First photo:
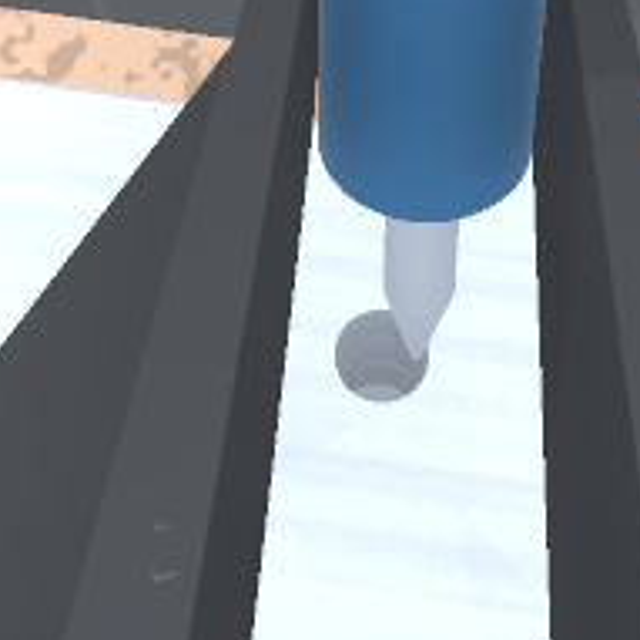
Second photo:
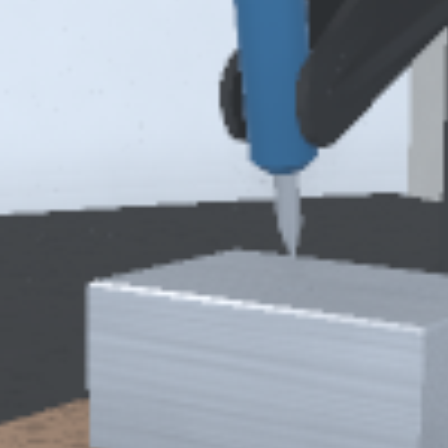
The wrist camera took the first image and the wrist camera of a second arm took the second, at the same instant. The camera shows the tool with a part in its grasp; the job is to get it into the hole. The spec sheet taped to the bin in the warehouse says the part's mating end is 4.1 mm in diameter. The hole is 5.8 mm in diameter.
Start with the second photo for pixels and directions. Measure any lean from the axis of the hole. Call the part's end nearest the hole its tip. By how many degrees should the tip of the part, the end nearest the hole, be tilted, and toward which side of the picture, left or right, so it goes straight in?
5° to the left
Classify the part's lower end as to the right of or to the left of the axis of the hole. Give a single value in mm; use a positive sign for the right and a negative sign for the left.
-0.8
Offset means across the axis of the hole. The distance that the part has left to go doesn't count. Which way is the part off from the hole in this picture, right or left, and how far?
Left, 0.8 mm
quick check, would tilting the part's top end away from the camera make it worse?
no
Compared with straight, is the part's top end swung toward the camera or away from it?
The top end is swung toward the camera.
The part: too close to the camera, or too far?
Too far
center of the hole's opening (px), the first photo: (381, 355)
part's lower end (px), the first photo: (416, 356)
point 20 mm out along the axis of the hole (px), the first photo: (392, 197)
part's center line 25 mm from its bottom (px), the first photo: (429, 43)
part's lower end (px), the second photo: (292, 257)
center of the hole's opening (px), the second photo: (296, 289)
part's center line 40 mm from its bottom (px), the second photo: (272, 28)
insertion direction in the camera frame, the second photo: [0.01, 0.97, 0.25]
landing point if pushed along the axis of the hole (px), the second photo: (292, 286)
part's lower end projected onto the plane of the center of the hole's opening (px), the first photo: (412, 391)
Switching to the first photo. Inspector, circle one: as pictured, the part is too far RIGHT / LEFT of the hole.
Right
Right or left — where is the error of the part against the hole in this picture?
Right
